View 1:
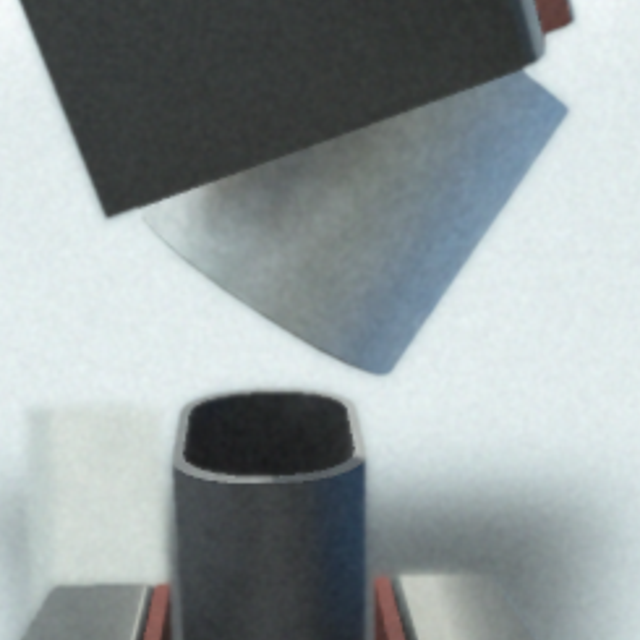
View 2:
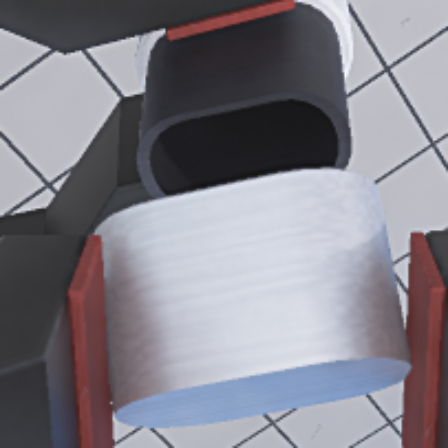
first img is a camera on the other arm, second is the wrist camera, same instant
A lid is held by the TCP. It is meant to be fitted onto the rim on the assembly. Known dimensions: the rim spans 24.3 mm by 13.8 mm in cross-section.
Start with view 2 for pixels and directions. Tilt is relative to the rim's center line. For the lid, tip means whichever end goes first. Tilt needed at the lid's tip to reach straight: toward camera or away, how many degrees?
Away, 33.1°

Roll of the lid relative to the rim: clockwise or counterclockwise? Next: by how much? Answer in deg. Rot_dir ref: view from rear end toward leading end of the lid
0.0°

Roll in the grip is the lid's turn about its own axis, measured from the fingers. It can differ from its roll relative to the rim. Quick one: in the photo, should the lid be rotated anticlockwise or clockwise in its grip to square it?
It should be rotated clockwise in its grip.

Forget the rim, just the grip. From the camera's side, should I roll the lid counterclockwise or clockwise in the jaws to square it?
clockwise
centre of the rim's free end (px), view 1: (268, 430)
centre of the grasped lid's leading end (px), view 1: (264, 275)
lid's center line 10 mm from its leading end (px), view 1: (345, 146)
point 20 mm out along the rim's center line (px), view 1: (261, 142)
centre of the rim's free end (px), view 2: (243, 155)
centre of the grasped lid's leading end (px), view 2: (235, 217)
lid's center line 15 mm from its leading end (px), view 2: (256, 353)
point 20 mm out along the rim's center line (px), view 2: (243, 266)
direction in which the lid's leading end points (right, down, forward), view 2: [-0.14, -0.95, 0.27]
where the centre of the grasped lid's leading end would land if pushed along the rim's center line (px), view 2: (236, 157)
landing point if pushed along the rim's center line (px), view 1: (268, 433)
